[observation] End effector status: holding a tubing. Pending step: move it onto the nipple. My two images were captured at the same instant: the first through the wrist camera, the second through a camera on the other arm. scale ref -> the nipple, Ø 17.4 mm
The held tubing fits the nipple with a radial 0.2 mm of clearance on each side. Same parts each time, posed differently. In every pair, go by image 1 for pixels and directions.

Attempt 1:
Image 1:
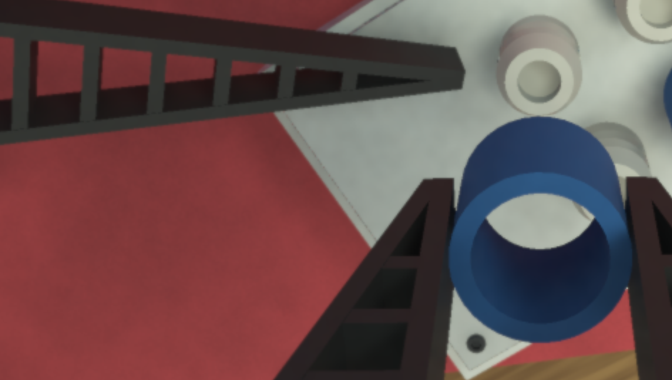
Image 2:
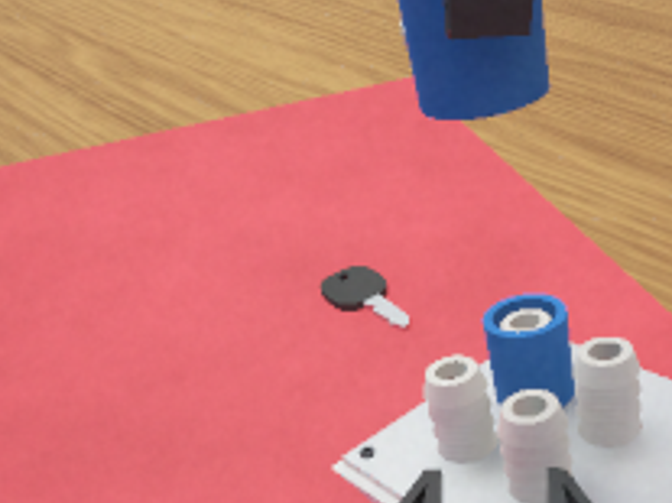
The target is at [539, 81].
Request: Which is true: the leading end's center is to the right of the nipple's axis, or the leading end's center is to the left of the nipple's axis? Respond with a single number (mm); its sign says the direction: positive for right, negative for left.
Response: 0.0
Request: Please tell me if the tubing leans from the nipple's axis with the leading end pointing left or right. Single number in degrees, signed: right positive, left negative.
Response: 0
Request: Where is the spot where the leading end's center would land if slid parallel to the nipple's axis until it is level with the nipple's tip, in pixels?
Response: [539, 81]
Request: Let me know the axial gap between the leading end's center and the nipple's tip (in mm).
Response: 67.9 mm

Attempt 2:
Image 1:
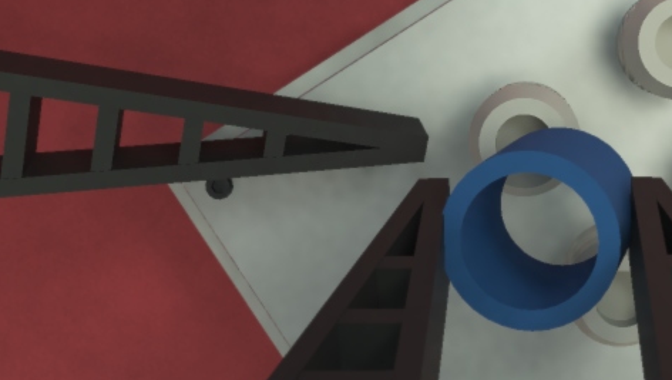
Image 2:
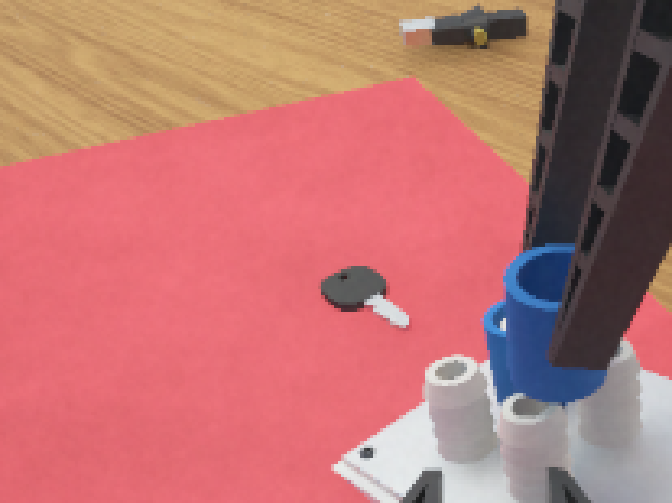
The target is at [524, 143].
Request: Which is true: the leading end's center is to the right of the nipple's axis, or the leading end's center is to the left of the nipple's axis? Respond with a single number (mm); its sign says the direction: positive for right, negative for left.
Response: 5.3
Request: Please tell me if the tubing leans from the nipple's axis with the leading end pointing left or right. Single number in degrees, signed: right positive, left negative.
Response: 10
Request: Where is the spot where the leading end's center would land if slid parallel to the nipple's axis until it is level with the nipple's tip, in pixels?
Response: [559, 202]
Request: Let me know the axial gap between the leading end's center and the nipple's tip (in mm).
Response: 4.3 mm

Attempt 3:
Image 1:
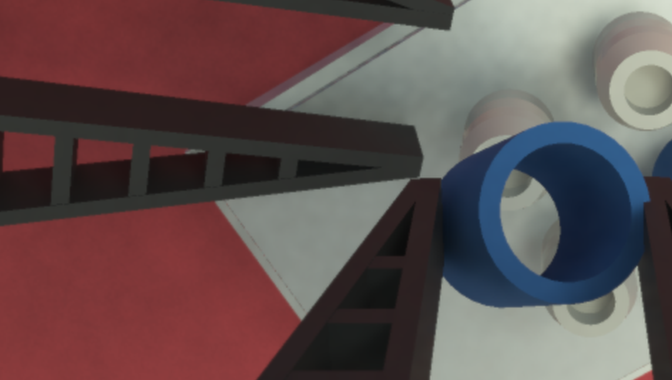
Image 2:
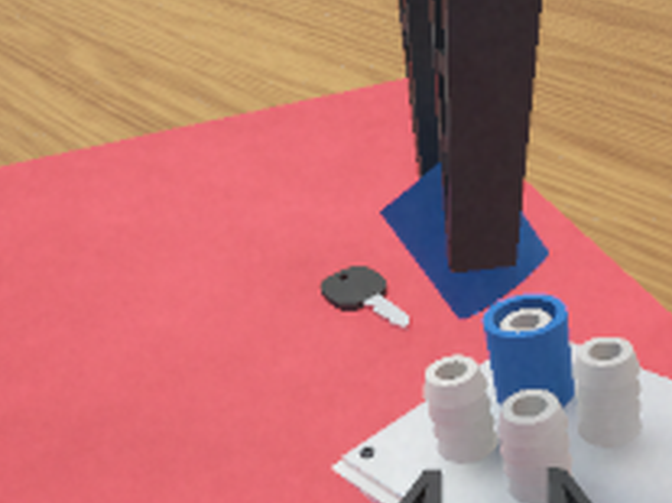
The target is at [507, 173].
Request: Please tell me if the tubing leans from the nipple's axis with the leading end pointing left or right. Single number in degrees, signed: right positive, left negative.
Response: -17
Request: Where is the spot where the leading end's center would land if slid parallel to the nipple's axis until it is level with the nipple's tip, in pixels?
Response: [507, 163]
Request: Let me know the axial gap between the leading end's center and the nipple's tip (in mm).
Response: 31.7 mm

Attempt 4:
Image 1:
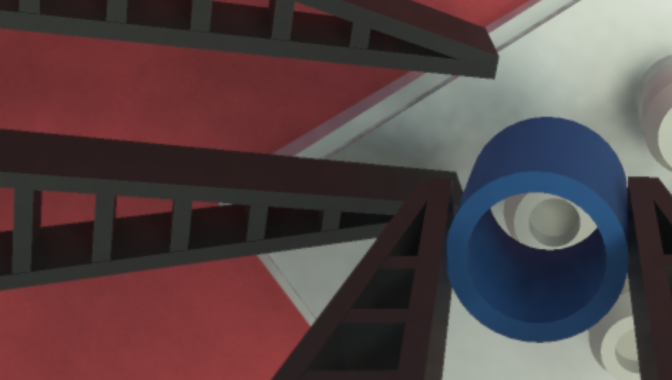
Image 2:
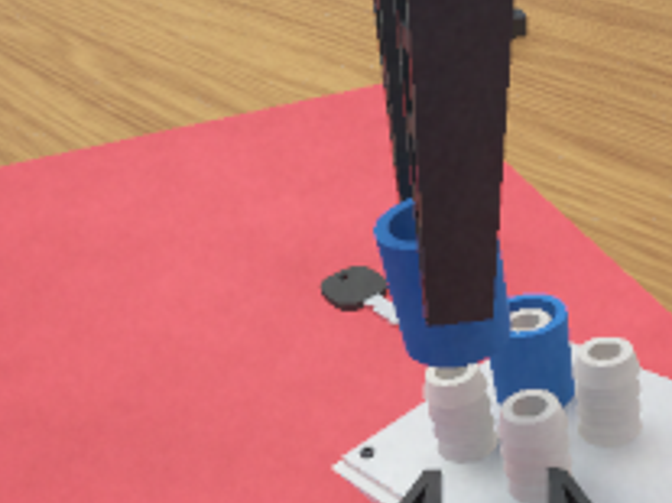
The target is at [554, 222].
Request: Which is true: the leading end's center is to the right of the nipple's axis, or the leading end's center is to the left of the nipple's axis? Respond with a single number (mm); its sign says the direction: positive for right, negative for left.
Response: -0.8
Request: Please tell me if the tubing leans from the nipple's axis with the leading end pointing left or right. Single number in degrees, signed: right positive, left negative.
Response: 4
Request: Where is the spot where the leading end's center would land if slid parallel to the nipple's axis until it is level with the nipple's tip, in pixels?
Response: [547, 146]
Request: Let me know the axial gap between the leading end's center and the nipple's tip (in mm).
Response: 23.6 mm

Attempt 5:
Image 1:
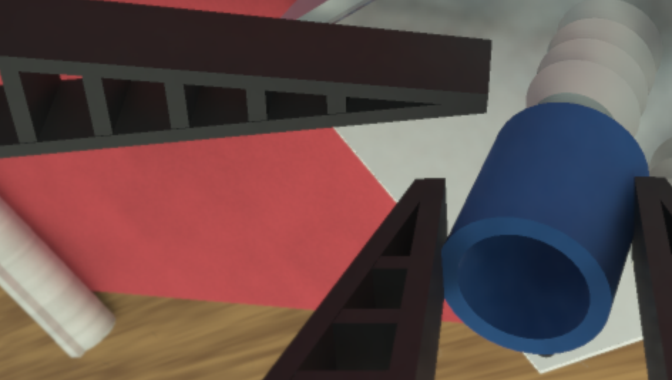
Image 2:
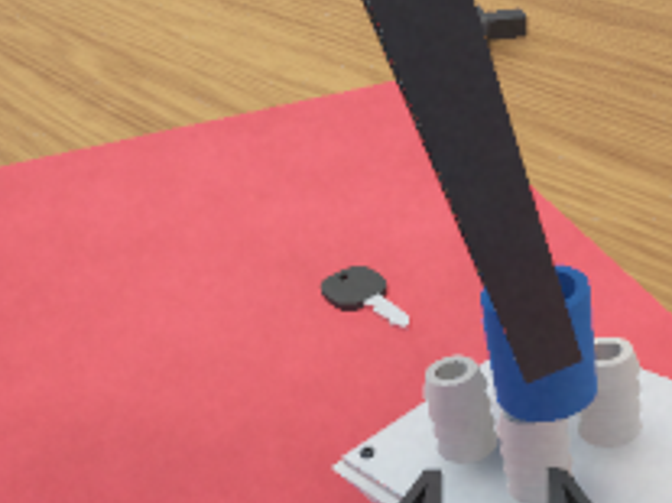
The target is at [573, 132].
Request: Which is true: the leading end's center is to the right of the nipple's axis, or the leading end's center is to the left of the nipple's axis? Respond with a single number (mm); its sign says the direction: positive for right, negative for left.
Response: 1.6
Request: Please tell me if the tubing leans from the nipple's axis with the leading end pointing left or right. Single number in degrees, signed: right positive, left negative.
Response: 0
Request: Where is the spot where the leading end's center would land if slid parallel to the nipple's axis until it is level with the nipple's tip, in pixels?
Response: [574, 158]
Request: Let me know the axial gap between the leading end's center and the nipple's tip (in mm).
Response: 2.6 mm

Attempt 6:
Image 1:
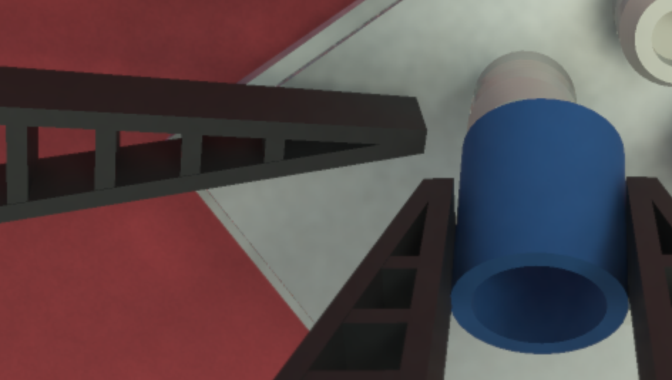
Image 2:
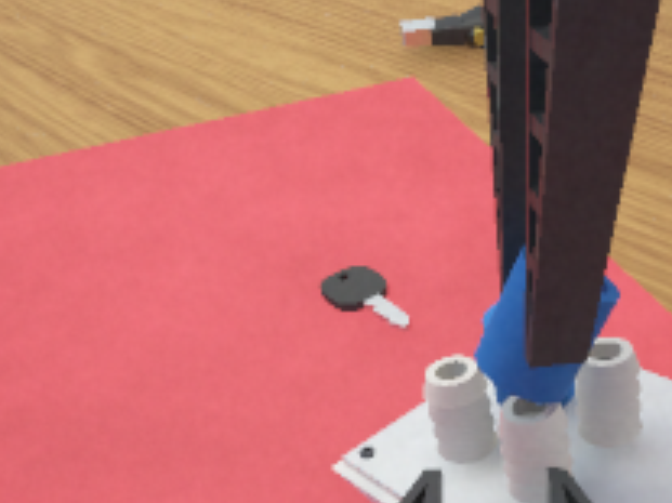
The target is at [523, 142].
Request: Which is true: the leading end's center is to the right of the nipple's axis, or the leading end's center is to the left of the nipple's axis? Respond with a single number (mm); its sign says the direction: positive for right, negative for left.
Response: 3.0
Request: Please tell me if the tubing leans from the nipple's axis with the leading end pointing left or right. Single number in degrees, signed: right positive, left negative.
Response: 1
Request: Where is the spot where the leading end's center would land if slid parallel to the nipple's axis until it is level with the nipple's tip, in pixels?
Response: [543, 138]
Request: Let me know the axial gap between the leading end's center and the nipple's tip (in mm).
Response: 7.5 mm
